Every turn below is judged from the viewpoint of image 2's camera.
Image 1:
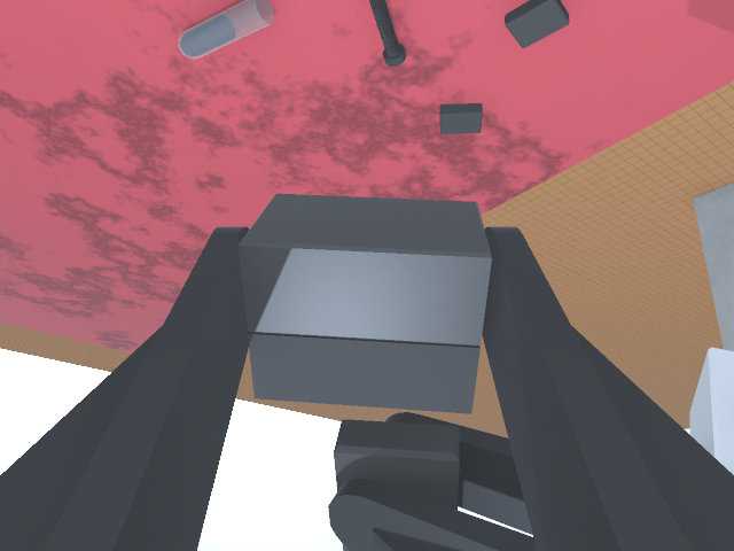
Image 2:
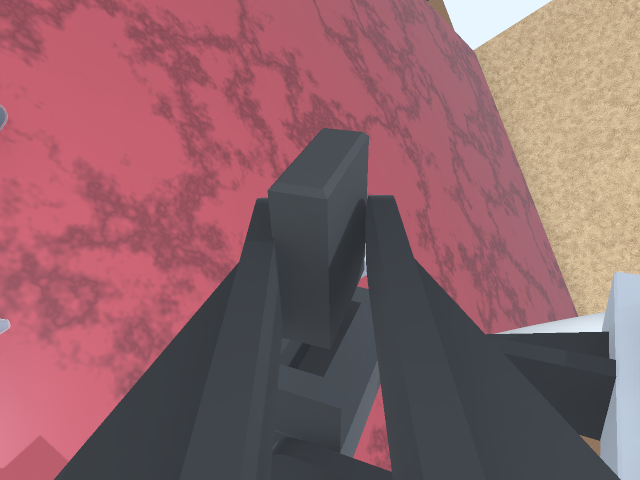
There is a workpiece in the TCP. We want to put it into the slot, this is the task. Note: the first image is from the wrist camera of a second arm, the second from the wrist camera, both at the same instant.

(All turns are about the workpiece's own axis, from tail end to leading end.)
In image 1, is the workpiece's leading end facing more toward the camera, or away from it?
toward

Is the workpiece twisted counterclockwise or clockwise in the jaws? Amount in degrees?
19.2° clockwise

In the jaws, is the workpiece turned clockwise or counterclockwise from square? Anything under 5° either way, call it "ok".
clockwise
